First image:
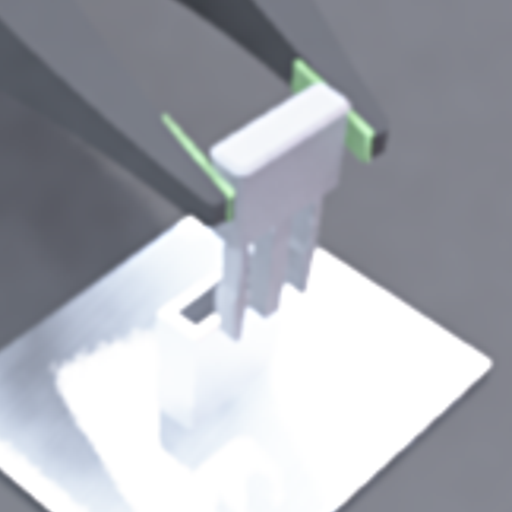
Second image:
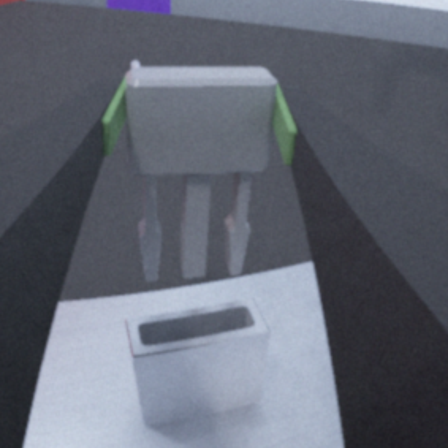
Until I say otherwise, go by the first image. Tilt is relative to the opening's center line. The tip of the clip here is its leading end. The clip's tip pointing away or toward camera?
away
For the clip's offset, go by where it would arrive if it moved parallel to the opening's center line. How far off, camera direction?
9 mm too close to the camera.
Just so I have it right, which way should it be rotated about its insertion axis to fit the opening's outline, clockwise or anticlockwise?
Anticlockwise
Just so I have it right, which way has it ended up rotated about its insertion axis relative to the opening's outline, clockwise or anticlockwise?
Clockwise
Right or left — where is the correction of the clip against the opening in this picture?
Left
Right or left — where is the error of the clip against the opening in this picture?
Right
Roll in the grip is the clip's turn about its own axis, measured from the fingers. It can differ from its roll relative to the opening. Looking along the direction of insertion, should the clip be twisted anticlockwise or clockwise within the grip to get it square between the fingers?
clockwise
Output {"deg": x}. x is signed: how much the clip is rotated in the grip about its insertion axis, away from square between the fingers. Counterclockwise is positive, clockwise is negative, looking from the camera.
{"deg": 10}
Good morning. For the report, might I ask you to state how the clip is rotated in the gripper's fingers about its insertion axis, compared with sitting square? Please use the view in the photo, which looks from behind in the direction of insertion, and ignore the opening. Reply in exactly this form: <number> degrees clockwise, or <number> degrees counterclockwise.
10 degrees counterclockwise
